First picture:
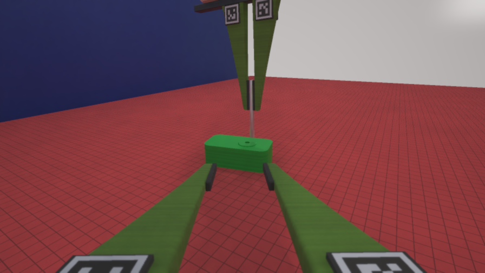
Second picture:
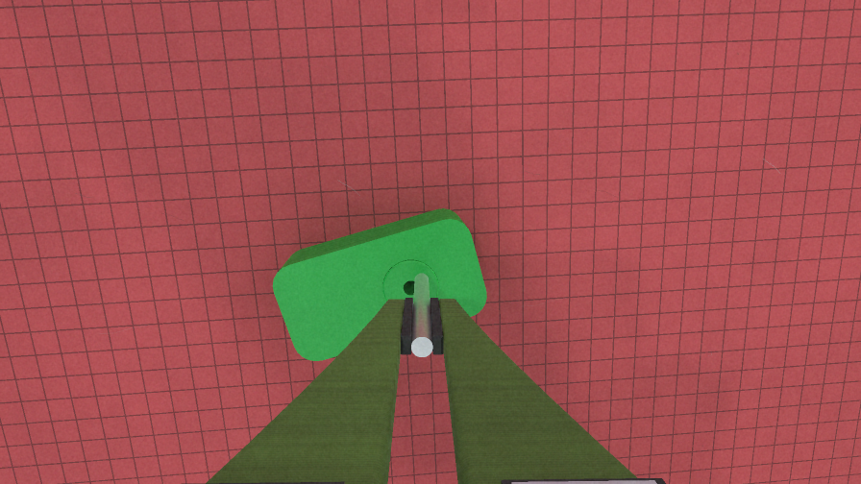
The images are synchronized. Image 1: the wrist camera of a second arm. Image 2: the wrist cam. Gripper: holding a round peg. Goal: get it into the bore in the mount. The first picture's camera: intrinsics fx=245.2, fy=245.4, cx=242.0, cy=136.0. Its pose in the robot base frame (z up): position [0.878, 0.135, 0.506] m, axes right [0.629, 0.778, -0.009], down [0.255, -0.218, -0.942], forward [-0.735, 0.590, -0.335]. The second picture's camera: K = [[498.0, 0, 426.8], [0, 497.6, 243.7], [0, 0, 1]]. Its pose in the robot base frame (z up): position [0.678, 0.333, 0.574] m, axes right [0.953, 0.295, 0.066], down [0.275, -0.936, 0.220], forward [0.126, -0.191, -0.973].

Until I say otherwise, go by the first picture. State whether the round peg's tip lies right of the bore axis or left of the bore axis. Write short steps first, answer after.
Tip at [252, 137], bore at [247, 142]
Gap along the axis ≈ 5.1 mm
Pushed straight in, it lands at [252, 141]
Its miss has a component of 4.9 px right
Scale that way ≈ 0.97 px/mm
Offset = 4.9 / 0.97 = 5.1 mm
Answer: right

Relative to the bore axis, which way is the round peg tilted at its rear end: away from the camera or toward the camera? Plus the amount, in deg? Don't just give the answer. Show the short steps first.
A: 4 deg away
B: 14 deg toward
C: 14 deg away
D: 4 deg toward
If it were straight, the round peg would be seen about 70° from end-on
It's seen about 74° from end-on
Its rear end leans 74 - 70 = 4° away from the camera, so its tip points toward the camera
Answer: A

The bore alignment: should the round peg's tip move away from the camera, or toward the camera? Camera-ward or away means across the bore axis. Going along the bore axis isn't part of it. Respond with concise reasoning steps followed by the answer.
The first picture: tip at [252, 137], bore at [247, 142]
The second picture: tip at [421, 279], bore at [410, 287]
Let g be the gap along the axis, d the offset away from the first picture's camera, and s the offset to the right in the first picture
s ≈ 5.1 mm
In the first picture it looks 5.4 mm out along the axis: 0.93 g + 0.36 d = 5.4
In the second picture it looks -2.2 mm out along the axis: 0.31 g - 0.85 d - 0.43 s = -2.2
Solving: g = 5.1 mm, d = 1.9 mm
Answer: toward

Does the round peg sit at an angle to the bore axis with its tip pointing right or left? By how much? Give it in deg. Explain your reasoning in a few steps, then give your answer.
Tip at [252, 137]
50 mm back along its center line: [251, 87]
If it were straight, that would be at [252, 88]
The difference has a component of 1.0 px left
At about 1.03 px/mm, that's 1.0 / 1.03 = 1.0 mm
Its rear end leans asin(1.0 / 50) = 1° that way, so its tip points right
Answer: right, 1 deg
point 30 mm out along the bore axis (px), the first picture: [247, 114]
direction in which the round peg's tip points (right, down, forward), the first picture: [0.03, 0.96, 0.27]
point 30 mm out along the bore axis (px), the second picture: [414, 321]
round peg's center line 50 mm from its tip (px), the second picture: [421, 334]
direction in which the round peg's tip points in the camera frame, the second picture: [-0.01, -0.17, 0.98]
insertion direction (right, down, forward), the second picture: [-0.07, -0.22, 0.97]
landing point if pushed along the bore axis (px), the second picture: [420, 275]
